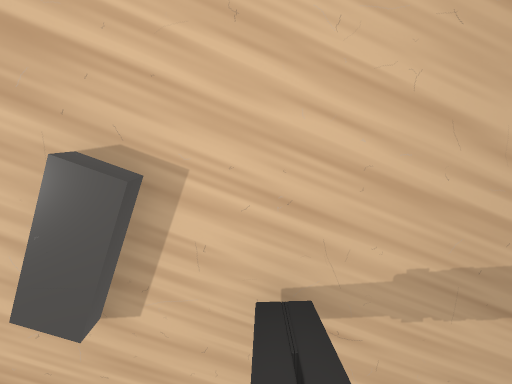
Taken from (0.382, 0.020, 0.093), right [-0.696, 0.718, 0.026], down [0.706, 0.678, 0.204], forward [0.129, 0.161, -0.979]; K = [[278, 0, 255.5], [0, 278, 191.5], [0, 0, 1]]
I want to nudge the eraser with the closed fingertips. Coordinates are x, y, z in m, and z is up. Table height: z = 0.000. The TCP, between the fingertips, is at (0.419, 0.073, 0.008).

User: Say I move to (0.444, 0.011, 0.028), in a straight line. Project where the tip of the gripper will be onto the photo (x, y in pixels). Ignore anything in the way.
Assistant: (52, 289)

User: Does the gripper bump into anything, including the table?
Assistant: No
